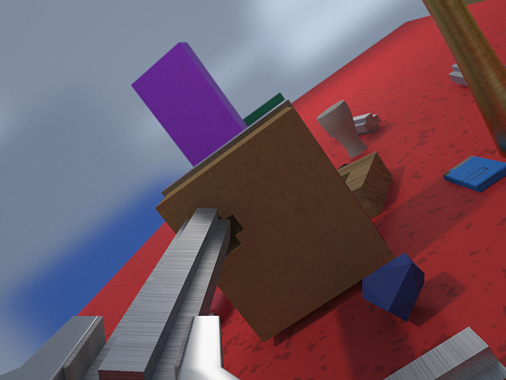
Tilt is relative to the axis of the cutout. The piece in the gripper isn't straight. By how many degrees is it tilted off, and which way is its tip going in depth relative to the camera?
4°, tip toward the camera
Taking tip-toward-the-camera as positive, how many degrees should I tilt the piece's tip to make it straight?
-4 degrees
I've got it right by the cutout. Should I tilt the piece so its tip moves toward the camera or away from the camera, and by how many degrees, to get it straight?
Tip away from the camera, 4°
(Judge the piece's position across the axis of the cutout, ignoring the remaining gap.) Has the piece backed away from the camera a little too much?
No
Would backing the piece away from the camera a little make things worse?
No
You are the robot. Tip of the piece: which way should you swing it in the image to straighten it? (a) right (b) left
b
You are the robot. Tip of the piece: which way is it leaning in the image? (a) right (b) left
a
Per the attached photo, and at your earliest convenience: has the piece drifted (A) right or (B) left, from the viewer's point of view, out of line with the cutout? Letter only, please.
B
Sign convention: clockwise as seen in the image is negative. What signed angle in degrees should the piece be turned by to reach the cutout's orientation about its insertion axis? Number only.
36
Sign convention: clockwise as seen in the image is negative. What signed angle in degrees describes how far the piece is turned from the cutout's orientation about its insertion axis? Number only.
-36
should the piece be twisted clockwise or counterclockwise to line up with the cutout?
counterclockwise
